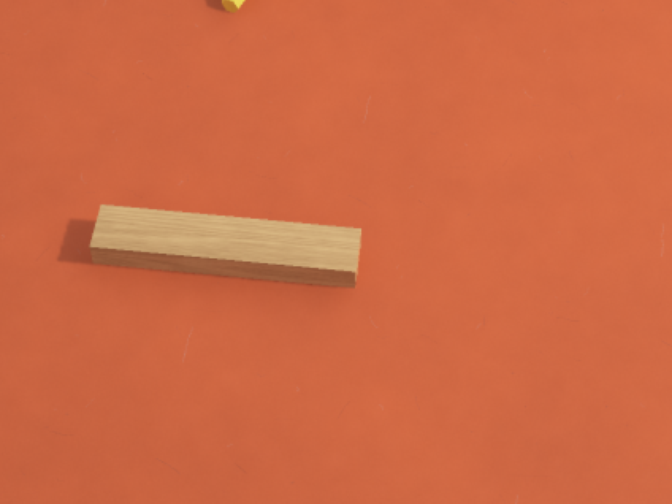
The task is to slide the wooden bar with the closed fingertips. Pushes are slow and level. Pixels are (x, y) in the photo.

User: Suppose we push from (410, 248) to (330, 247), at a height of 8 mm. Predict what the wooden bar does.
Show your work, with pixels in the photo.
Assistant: In the photo, it goes mostly left.
The center of mass is at (227, 245).
The push's line passes through the center of mass.
Pushing left, through the center of mass, slides it with almost no turn.
Answer: It slides along with almost no turn.
